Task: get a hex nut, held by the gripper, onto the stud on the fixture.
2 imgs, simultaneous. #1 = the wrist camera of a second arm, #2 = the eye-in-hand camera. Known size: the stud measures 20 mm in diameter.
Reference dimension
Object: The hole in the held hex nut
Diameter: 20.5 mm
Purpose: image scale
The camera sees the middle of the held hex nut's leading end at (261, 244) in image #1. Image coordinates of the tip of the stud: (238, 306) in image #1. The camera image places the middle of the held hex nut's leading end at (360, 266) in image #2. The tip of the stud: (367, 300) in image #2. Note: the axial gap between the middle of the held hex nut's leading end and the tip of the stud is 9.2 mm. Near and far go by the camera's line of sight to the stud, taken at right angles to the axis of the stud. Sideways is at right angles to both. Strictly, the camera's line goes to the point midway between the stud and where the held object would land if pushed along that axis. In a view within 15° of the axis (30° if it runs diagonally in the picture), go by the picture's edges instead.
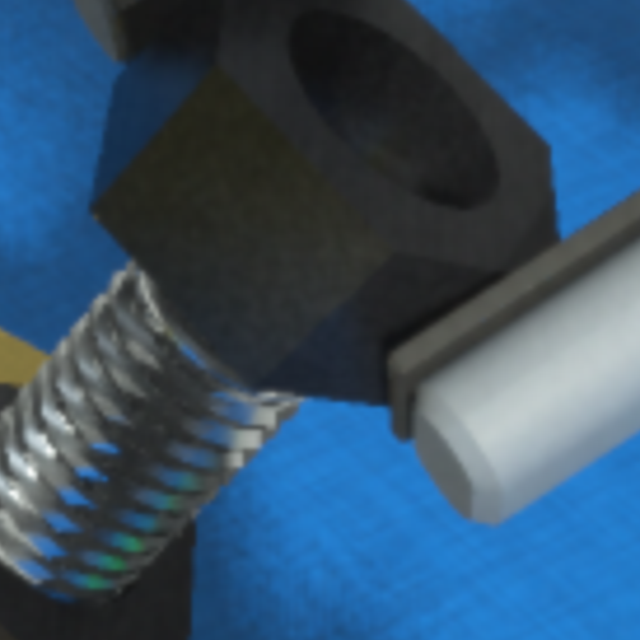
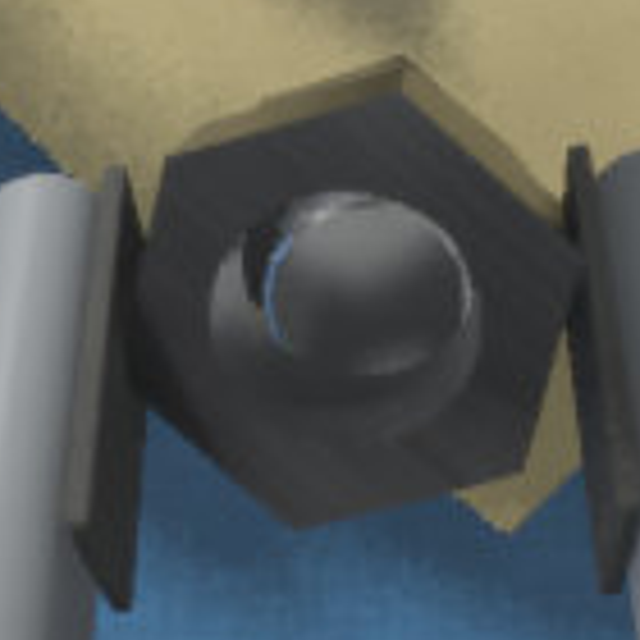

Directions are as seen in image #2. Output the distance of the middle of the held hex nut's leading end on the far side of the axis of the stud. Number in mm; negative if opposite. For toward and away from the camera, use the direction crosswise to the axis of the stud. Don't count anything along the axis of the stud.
-6
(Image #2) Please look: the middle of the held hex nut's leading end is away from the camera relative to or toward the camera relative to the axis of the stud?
toward
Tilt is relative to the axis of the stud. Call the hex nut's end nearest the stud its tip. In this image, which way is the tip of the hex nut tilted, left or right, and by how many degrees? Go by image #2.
Right, 3 degrees
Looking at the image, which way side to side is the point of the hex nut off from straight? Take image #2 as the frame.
Right
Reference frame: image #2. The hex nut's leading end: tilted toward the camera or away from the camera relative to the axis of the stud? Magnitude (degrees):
0°
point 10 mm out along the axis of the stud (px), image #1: (307, 230)
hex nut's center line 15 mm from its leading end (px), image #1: (377, 124)
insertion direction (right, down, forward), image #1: [-0.49, 0.66, 0.57]
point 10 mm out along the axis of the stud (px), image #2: (366, 331)
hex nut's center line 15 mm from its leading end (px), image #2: (347, 314)
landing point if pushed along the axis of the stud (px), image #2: (361, 241)
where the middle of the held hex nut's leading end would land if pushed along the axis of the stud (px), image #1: (198, 315)
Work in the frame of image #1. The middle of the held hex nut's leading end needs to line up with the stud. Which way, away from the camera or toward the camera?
away
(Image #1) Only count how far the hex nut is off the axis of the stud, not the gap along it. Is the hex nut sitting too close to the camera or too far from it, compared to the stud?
Too close
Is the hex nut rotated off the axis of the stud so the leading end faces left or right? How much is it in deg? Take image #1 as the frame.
left, 2°
